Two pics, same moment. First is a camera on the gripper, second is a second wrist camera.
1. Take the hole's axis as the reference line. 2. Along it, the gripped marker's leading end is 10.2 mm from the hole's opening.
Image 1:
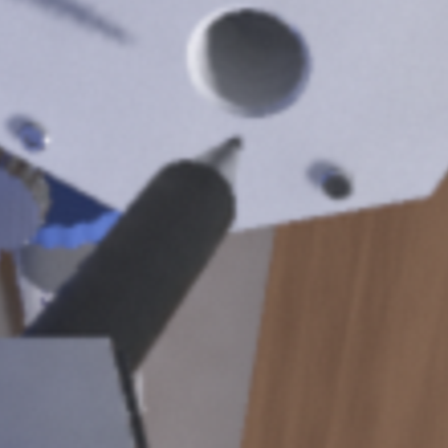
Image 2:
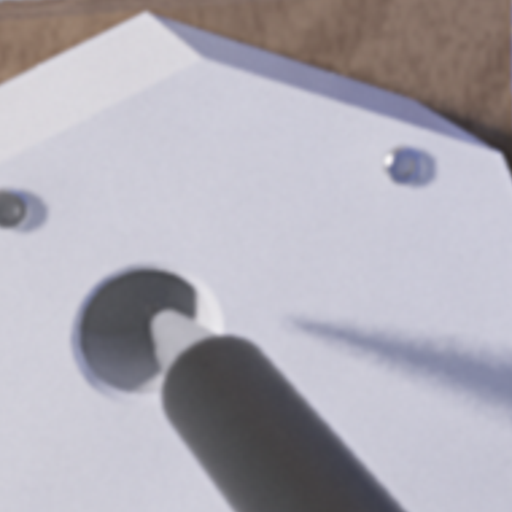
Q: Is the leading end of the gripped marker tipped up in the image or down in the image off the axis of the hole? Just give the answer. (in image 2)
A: Up
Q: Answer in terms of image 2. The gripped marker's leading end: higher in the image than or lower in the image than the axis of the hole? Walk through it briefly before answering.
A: Leading end at (152, 307), hole at (148, 334)
Gap along the axis ≈ 10.2 mm
Pushed straight in, it lands at (134, 279)
Its miss has a component of 56.5 px up in the image
Scale that way ≈ 8.52 px/mm
Offset = 56.5 / 8.52 = 6.6 mm
Final answer: Higher
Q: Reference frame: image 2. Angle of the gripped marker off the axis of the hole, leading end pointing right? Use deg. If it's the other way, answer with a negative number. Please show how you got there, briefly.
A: Leading end at (152, 307)
30 mm back along its center line: (247, 424)
If it were straight, that would be at (215, 405)
The difference has a component of 31.5 px right
At about 10.87 px/mm, that's 31.5 / 10.87 = 2.9 mm
Its tail end leans asin(2.9 / 30) = 6° that way, so its leading end points left
Final answer: -6
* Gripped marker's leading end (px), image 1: (238, 139)
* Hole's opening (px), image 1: (248, 62)
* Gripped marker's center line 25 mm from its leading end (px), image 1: (183, 214)
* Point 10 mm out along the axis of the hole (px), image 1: (235, 92)
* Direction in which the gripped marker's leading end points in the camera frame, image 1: [0.42, -0.34, 0.84]
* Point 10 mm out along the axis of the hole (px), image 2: (165, 363)
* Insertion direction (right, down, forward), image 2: [-0.37, -0.29, 0.88]
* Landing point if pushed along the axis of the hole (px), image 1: (251, 106)
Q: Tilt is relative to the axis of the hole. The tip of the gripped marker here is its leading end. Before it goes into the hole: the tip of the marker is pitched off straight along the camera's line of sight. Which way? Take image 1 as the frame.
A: Away from the lens
